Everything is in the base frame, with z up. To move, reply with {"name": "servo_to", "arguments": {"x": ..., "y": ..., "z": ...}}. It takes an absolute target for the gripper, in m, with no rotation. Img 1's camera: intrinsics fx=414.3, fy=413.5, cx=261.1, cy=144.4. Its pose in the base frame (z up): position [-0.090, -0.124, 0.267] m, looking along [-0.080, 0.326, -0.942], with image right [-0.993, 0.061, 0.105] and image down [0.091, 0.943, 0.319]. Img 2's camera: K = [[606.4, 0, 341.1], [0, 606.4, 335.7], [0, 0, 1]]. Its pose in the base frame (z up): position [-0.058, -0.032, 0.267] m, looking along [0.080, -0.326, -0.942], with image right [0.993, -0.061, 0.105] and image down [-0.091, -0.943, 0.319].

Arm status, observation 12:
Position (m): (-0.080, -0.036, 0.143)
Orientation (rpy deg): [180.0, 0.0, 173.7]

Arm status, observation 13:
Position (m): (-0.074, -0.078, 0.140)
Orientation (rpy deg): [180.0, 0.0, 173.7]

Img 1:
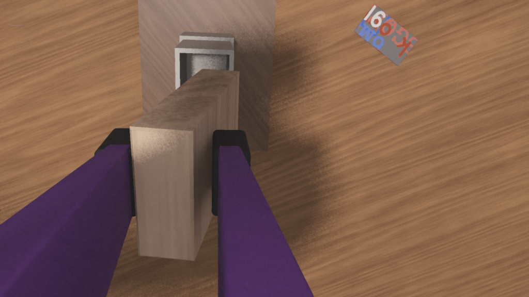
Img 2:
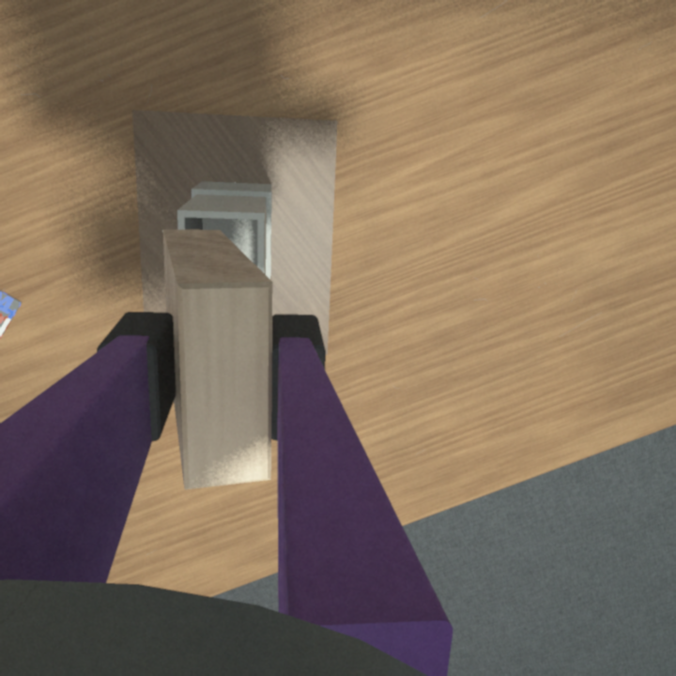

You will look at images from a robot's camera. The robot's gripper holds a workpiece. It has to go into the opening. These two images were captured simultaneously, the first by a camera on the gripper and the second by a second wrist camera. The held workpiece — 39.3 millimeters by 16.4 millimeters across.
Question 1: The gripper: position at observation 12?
(-0.080, -0.036, 0.143)

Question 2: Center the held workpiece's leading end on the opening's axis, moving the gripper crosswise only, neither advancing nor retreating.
{"name": "servo_to", "arguments": {"x": -0.067, "y": -0.080, "z": 0.140}}

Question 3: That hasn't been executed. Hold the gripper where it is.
{"name": "servo_to", "arguments": {"x": -0.074, "y": -0.078, "z": 0.140}}

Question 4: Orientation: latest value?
[180.0, 0.0, 173.7]
